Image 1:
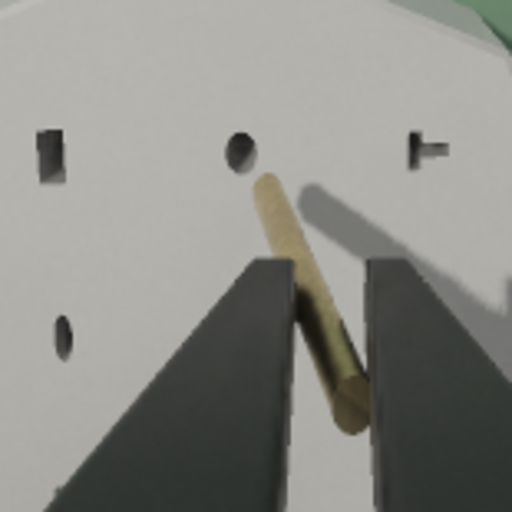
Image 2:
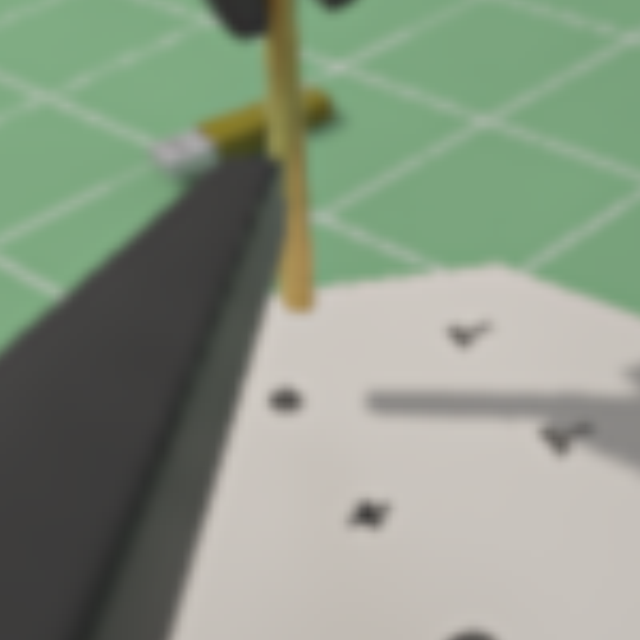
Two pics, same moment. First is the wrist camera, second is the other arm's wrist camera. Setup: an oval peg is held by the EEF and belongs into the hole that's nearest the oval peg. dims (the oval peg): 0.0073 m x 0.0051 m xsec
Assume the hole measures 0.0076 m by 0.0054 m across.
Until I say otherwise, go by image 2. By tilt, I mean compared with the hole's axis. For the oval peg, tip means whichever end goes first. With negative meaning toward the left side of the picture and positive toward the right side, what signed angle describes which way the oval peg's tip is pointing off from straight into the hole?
-6°

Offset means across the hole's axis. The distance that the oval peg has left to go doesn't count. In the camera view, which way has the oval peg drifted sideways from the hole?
To the right

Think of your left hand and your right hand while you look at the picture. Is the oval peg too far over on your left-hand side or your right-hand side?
It's too far over on the right-hand side.
